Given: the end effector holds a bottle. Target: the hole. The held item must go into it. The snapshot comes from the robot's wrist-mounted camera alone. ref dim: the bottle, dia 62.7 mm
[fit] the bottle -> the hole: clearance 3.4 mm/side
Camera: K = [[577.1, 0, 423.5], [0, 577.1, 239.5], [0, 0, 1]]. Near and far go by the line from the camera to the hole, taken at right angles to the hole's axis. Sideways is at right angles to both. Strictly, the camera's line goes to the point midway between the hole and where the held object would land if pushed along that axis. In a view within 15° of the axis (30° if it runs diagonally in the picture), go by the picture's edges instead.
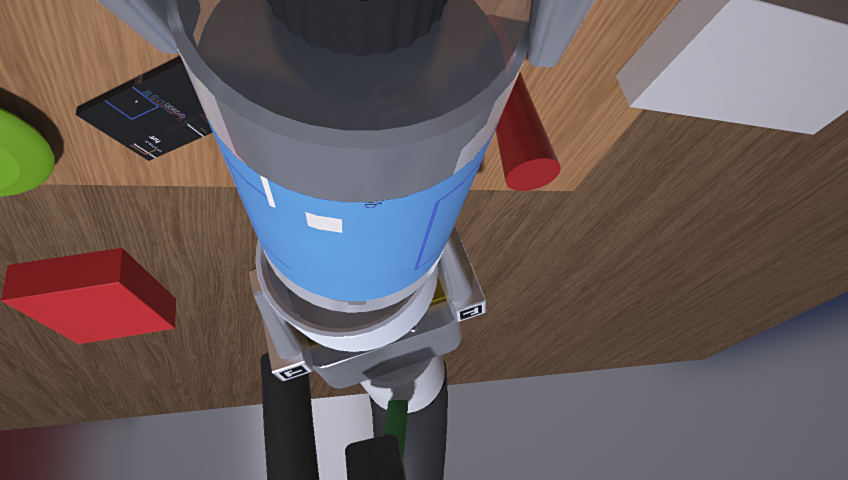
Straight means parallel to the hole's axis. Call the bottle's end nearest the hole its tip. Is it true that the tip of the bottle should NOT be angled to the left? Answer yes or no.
yes
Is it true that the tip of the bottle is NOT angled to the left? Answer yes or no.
no
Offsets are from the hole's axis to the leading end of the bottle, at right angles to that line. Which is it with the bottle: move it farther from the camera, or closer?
Move it farther from the camera, 14 mm.
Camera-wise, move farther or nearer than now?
Farther
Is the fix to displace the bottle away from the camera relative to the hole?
Yes
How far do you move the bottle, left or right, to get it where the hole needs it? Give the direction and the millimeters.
8 mm left
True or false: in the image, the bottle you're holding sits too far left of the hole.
False
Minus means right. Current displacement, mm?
-8 mm
